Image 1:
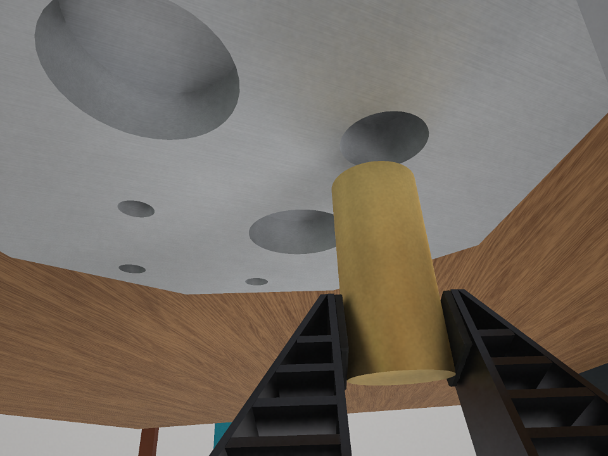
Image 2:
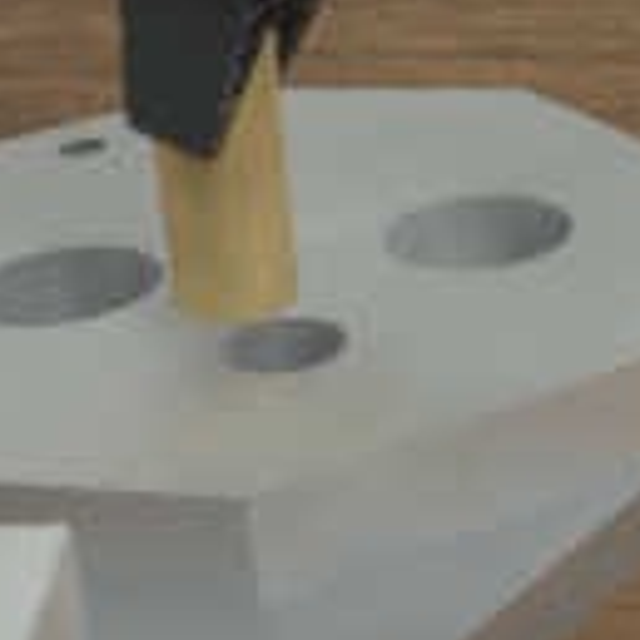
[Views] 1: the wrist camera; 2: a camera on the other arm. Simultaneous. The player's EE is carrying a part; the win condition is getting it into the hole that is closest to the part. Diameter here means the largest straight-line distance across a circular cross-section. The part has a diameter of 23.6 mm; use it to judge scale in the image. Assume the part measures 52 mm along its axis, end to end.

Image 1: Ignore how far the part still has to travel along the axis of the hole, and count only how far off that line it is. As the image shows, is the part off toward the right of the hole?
No

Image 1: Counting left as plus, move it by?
-4.7 mm

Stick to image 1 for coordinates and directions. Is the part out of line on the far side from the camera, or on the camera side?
On the far side from the camera, 8.3 mm.

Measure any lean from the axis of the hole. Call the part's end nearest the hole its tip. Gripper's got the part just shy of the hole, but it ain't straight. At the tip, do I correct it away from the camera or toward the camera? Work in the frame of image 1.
Toward

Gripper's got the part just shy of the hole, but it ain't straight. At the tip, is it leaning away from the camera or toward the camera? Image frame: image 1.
Away
